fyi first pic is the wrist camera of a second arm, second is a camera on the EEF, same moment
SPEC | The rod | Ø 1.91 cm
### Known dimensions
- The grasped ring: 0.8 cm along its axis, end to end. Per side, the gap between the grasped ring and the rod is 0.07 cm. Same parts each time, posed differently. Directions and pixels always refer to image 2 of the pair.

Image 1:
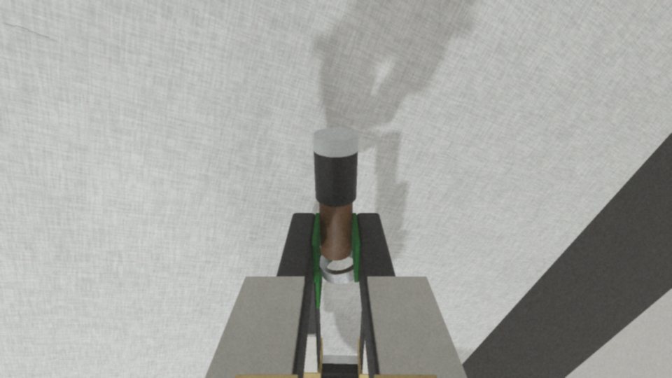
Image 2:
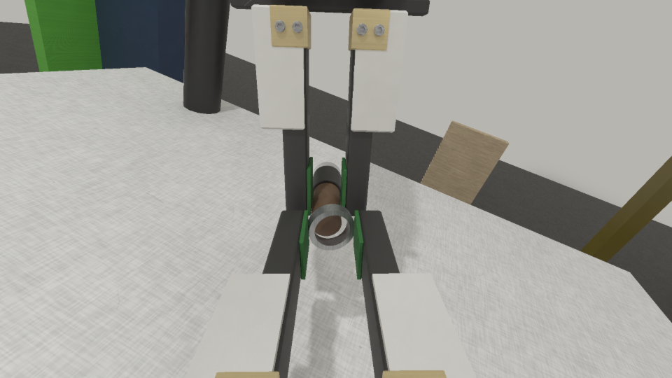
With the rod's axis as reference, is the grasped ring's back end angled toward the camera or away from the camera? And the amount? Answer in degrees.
Toward, 1 degree

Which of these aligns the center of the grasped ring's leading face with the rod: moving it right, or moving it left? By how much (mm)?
Left, 2.5 mm

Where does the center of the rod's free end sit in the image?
(325, 223)

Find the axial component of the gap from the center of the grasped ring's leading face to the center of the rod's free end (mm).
4.4 mm

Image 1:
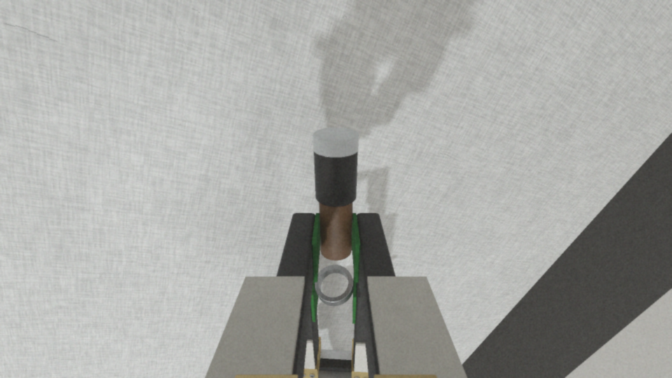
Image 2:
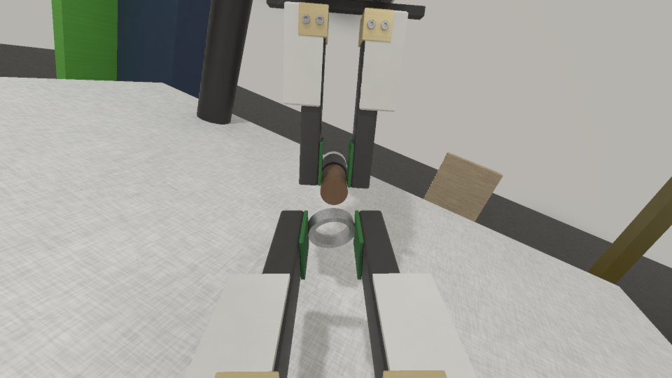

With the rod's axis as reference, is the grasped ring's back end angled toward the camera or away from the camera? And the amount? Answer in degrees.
Away, 22 degrees

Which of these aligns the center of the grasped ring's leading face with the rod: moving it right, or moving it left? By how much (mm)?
Right, 2.3 mm

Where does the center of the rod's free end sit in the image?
(334, 192)

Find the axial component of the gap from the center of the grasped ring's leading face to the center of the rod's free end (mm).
33.7 mm

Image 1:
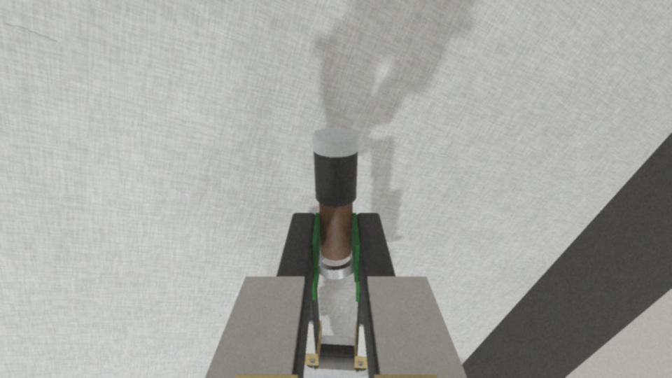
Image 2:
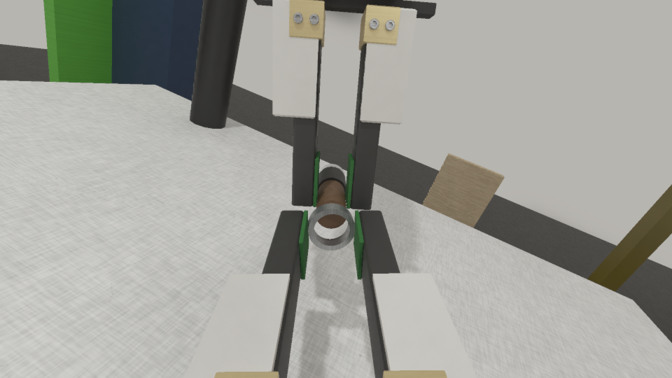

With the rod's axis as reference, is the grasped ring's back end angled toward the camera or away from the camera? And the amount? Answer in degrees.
Away, 1 degree

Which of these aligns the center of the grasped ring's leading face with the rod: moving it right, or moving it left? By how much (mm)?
Right, 0.3 mm

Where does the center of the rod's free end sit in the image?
(331, 214)

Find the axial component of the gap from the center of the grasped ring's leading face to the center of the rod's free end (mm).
6.1 mm

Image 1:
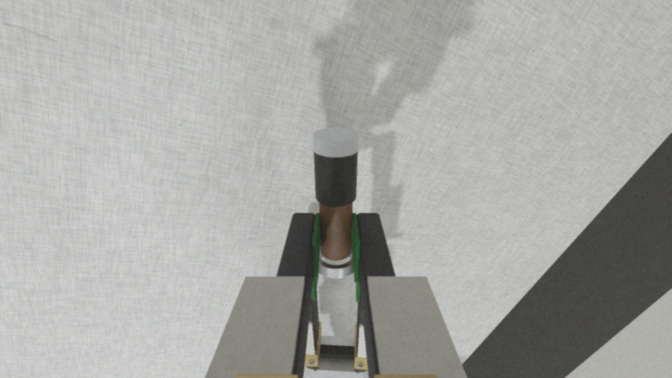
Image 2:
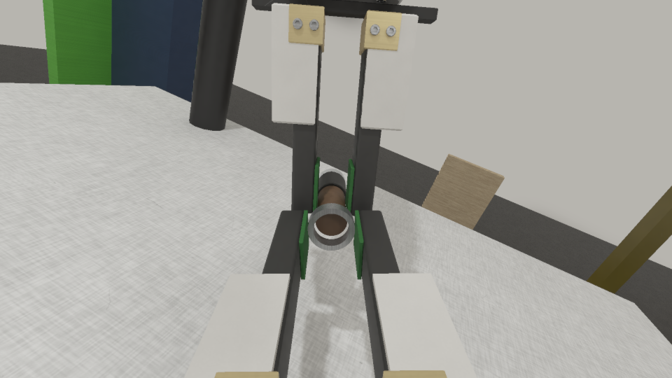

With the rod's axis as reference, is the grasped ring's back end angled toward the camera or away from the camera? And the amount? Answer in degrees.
0 degrees

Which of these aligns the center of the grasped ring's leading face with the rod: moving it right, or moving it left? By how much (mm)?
0.0 mm

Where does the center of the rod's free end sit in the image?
(331, 221)

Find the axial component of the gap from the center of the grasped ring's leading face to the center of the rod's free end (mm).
2.6 mm
